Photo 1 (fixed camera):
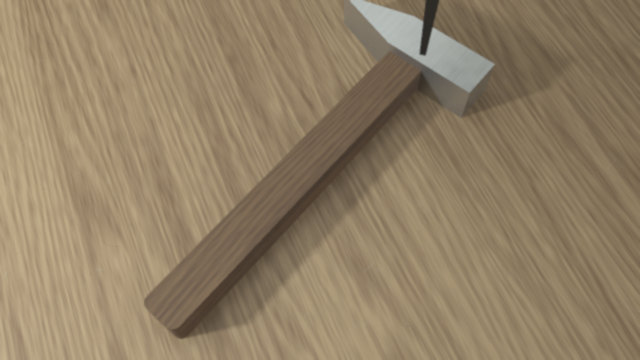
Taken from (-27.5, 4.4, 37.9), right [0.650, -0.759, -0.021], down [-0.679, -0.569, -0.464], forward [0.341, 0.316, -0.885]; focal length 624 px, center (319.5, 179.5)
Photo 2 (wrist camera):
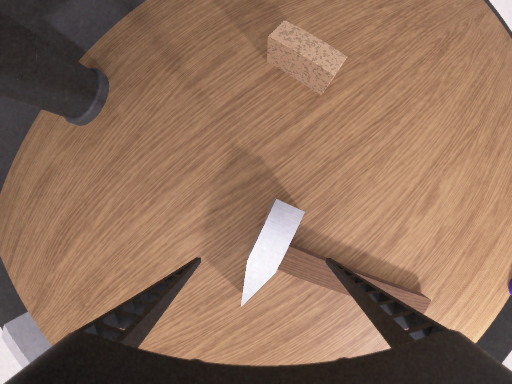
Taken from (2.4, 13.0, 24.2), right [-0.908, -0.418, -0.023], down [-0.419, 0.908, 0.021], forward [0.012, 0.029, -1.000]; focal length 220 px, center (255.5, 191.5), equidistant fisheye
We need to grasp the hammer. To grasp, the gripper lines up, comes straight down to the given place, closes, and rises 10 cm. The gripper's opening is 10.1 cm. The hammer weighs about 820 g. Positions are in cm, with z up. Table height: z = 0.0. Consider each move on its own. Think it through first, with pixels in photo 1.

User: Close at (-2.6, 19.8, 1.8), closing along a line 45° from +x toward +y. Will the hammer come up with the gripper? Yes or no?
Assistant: Open fingertips: (383, 4) and (402, 114)
Their height above the table: 1.8 cm
Way in: clear.
The fingers overlap it by 1.3 cm from their tips.
They meet a corner or a slope.
That's too steep for friction to hold.
Answer: No

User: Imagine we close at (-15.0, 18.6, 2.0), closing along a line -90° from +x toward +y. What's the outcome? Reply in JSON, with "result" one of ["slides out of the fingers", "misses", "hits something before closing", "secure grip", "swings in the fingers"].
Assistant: Open fingertips: (234, 138) and (349, 227)
Their height above the table: 2.0 cm
Way in: clear.
The fingers overlap it by 0.4 cm from their tips.
Width at the pads: 2.7 cm
Once gripped, the pads press on it head-on.
Weight: about 820 g
Center of mass: (407, 70), 12.4 cm horizontally from the middle of where it's gripped
That's more twist than the pads can resist.
Answer: {"result": "swings in the fingers"}
